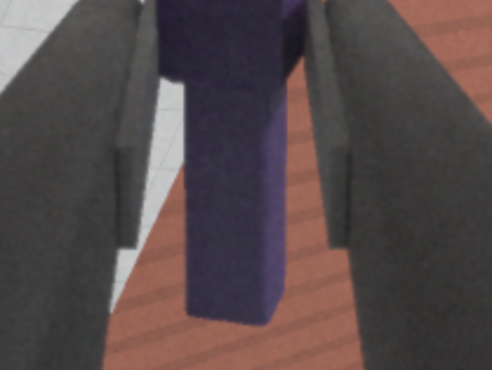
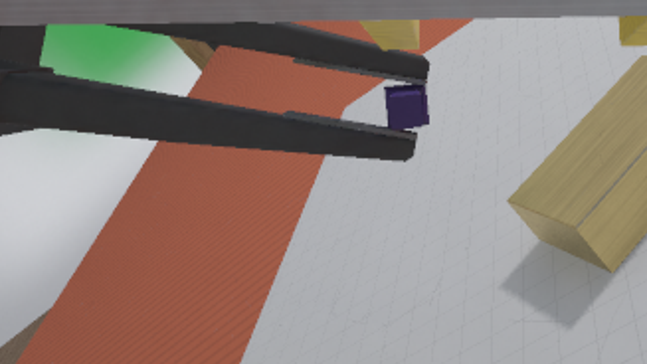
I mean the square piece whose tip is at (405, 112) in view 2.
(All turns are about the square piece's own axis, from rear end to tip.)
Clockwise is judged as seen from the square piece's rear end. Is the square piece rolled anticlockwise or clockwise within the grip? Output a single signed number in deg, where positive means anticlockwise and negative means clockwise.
-16

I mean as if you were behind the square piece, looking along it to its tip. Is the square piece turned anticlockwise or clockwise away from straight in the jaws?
Clockwise

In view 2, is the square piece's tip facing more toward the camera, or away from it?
Toward
